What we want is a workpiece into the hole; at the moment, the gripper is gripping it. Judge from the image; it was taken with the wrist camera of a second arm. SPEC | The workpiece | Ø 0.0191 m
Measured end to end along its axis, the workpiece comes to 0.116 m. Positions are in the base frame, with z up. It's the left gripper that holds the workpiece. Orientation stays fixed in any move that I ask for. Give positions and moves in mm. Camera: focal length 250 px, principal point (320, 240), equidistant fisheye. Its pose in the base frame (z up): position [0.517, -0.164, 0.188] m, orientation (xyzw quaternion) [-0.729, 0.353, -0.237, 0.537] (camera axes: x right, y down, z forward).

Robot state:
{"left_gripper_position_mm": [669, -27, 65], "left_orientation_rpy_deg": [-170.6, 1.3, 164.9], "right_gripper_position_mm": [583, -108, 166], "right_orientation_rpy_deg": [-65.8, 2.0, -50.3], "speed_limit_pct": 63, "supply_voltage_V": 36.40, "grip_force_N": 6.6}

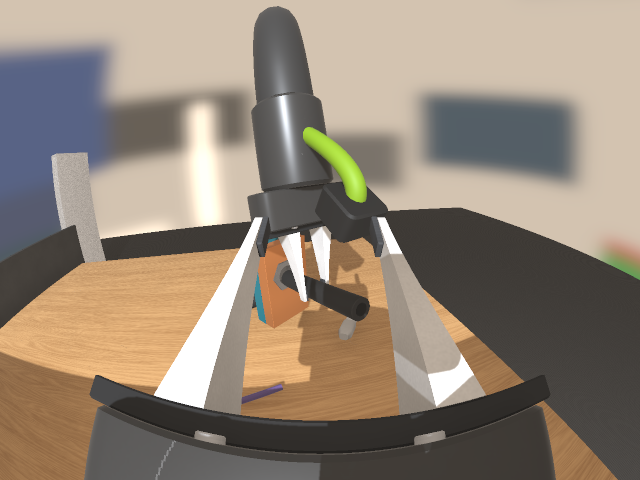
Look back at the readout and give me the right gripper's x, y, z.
[583, -108, 166]
